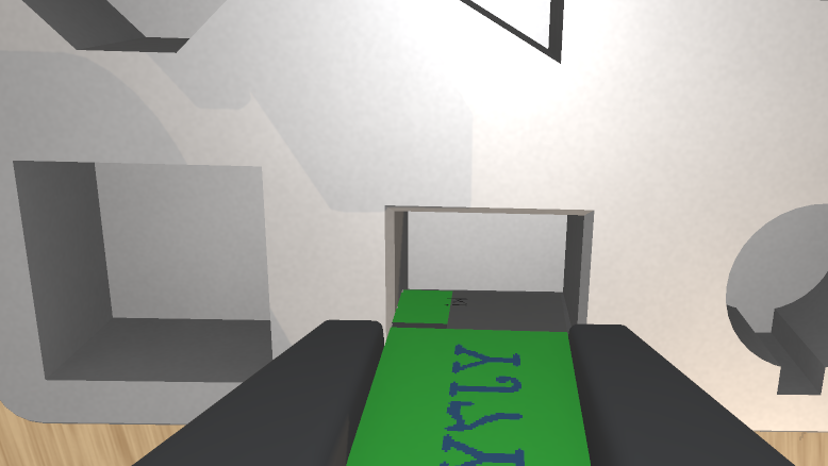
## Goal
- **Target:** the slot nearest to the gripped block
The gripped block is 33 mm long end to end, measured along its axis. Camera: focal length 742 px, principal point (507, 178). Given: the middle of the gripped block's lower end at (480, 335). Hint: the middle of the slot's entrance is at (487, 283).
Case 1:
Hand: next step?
It's lined up and straight, so push it straight in.
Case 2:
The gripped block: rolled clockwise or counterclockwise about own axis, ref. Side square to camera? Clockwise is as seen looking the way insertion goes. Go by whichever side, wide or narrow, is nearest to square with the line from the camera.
counterclockwise
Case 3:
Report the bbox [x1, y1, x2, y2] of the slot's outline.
[393, 213, 585, 349]
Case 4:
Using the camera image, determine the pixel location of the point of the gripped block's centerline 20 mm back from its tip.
(473, 441)
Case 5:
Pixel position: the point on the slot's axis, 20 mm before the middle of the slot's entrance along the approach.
(488, 361)
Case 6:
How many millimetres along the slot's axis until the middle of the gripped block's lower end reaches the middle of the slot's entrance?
11.7 mm
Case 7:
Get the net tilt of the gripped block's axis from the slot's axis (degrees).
1 degree
